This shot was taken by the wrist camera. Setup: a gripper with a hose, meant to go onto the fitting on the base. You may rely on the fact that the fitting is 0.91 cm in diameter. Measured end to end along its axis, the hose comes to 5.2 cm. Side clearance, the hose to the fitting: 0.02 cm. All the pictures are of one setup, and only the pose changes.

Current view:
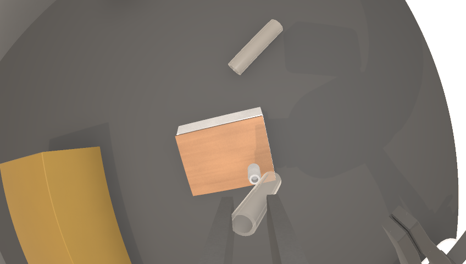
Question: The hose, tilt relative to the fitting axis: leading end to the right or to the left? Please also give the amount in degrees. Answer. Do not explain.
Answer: right, 20°

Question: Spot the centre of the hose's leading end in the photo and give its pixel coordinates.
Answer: x=271, y=180

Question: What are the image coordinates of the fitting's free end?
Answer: x=254, y=179

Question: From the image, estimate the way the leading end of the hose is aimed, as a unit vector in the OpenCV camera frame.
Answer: [0.40, -0.16, 0.90]

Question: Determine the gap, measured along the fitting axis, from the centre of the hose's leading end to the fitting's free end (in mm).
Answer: 3 mm

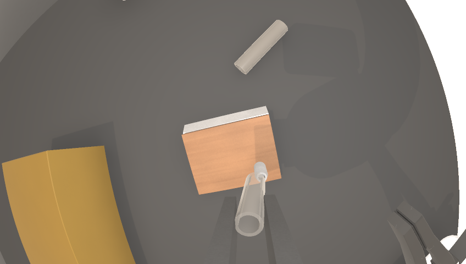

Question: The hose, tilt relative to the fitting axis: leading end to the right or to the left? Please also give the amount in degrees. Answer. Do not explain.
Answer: right, 5°

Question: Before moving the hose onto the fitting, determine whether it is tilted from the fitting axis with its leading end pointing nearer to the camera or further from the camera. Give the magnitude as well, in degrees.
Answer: further, 2°

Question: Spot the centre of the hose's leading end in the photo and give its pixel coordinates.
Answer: x=255, y=181

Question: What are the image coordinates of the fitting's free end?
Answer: x=261, y=177

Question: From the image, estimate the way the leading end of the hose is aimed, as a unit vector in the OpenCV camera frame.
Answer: [0.15, -0.14, 0.98]

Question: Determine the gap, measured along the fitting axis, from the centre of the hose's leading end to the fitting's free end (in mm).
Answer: 3 mm

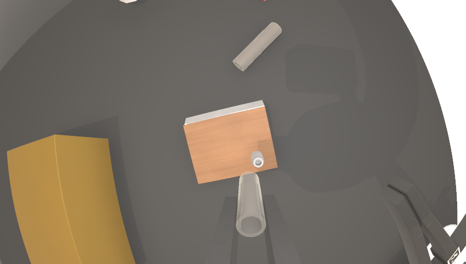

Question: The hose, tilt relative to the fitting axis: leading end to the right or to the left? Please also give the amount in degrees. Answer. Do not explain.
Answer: right, 1°

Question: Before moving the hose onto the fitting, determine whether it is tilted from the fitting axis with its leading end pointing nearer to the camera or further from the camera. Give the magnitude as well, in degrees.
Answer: nearer, 4°

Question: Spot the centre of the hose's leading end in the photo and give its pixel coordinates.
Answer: x=249, y=180

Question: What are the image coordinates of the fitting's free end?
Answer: x=258, y=162

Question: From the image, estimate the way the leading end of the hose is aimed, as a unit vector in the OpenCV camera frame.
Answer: [0.05, -0.16, 0.99]

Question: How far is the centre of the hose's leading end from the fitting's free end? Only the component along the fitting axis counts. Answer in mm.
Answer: Hard to tell from nearly end-on: probably 9 to 25 mm. A look from the side would settle it.

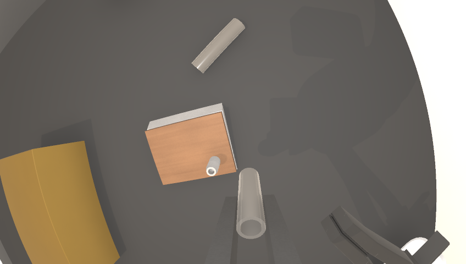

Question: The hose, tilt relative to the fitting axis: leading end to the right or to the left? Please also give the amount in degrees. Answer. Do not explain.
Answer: 0°

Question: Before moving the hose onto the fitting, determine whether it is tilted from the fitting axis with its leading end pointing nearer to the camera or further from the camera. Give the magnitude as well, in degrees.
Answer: 0°

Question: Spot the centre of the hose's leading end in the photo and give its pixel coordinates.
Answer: x=249, y=176

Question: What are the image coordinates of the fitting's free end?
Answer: x=211, y=171

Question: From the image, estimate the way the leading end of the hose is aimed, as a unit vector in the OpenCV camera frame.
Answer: [0.05, -0.24, 0.97]

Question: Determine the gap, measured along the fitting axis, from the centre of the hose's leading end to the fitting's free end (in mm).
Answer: 14 mm

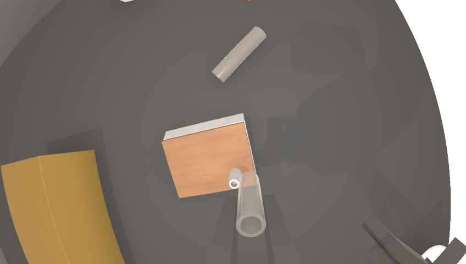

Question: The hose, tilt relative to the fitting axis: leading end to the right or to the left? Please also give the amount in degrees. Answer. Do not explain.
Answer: left, 1°

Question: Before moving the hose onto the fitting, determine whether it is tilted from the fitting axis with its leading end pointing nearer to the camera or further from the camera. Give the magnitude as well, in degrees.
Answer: 0°

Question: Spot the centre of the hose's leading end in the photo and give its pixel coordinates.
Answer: x=249, y=180

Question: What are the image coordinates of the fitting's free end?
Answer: x=234, y=184

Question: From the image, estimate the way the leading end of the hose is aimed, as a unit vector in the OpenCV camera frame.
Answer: [0.05, -0.16, 0.99]

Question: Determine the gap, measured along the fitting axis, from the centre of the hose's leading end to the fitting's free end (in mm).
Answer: 5 mm

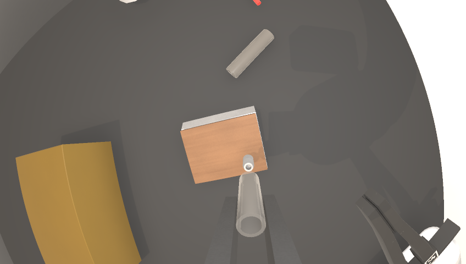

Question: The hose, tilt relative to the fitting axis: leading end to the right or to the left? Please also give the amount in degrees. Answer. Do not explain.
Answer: 0°

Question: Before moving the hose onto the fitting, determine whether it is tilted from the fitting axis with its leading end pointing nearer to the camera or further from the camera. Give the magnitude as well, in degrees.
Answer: 0°

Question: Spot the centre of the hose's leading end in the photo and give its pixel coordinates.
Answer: x=249, y=180

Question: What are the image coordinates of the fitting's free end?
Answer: x=248, y=167

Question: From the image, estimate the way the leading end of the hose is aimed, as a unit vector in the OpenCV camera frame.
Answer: [0.05, -0.16, 0.99]

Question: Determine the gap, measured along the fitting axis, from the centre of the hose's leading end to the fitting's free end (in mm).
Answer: 27 mm
